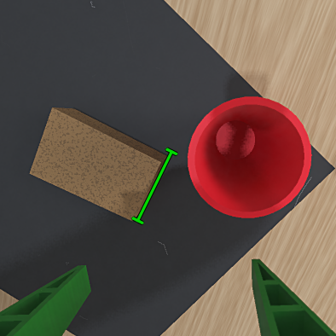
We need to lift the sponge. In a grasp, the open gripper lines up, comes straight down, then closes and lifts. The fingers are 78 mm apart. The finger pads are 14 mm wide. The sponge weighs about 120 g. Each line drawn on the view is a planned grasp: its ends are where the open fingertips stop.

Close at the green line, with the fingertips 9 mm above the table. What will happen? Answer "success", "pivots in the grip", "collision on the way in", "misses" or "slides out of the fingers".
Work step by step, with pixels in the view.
Open fingertips: [137, 220] and [171, 151]
Way in: clear.
The fingers overlap it by 17 mm from their tips.
Width at the pads: 61 mm
Once gripped, the pads press on it head-on.
Weight: about 120 g
Center of mass: [103, 164], 47 mm horizontally from the middle of where it's gripped
The pads can hold that.
Answer: success
